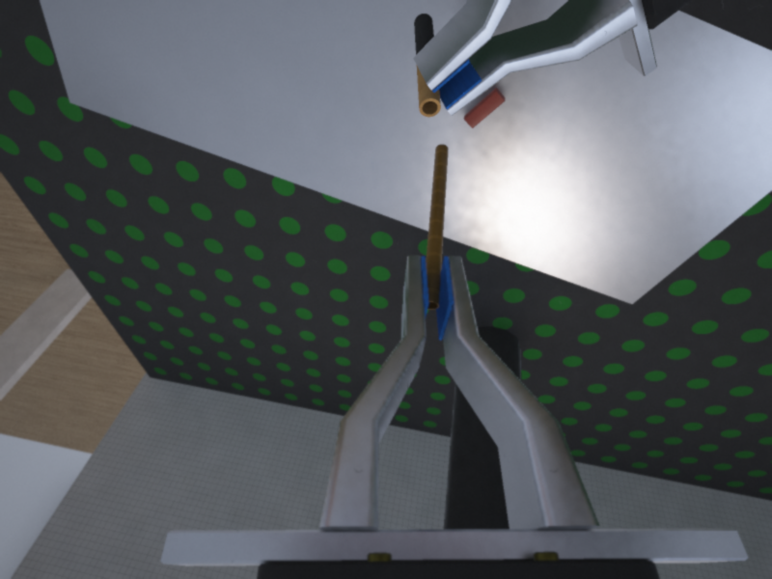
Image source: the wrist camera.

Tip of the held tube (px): (441, 149)
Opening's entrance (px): (429, 108)
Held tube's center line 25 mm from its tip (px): (438, 195)
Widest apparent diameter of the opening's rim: 16 px
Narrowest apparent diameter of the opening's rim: 13 px
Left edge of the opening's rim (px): (422, 109)
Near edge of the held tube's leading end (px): (441, 144)
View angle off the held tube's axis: 40.4°
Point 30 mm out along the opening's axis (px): (434, 160)
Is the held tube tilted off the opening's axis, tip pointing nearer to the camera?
No
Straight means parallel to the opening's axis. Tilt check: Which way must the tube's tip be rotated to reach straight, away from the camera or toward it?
The tip must be rotated 3.7° toward the camera.
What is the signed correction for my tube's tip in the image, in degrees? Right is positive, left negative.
-6.3°
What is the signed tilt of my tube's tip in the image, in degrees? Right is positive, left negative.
6.3°
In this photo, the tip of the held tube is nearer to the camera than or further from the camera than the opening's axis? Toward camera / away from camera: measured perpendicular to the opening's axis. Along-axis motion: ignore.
Further
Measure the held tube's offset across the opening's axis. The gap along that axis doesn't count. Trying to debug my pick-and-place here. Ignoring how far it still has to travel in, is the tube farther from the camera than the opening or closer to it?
Farther
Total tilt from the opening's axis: 7.3°
